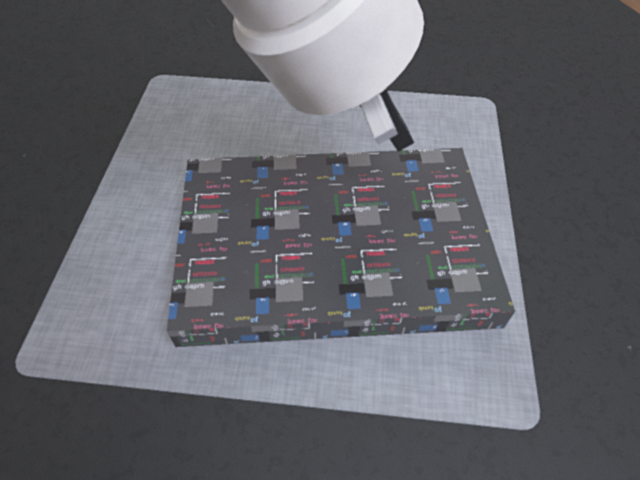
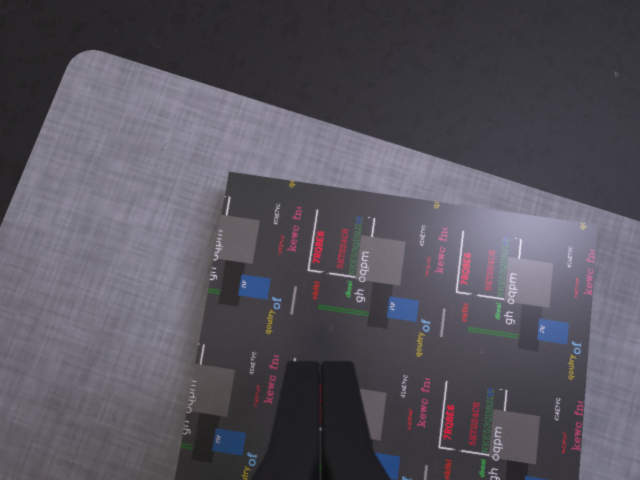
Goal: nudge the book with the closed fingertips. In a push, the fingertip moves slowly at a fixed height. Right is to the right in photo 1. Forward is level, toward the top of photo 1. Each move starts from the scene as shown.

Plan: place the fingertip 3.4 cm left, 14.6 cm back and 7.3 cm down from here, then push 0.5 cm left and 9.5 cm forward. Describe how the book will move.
It slides along with almost no turn.

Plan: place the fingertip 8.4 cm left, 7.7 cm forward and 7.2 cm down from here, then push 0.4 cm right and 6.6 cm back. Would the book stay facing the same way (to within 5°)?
No.

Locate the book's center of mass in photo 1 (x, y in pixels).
(333, 237)

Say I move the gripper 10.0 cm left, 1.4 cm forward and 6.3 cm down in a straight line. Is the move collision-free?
No

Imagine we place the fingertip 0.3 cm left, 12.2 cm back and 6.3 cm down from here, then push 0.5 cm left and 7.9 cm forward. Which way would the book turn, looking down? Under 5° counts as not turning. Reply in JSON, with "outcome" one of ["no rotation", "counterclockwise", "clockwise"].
{"outcome": "counterclockwise"}

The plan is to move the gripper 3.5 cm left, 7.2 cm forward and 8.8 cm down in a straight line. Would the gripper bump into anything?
Yes.

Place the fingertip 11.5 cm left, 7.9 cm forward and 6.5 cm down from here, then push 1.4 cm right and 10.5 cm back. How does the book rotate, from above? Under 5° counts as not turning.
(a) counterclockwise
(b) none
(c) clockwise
a

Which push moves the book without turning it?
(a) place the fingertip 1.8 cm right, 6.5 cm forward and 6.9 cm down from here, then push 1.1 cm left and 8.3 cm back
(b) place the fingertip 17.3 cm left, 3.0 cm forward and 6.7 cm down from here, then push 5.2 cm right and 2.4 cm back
(b)

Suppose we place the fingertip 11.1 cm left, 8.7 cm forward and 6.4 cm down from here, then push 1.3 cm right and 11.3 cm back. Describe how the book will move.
It slides, and turns counterclockwise by about 25° (seen from above).
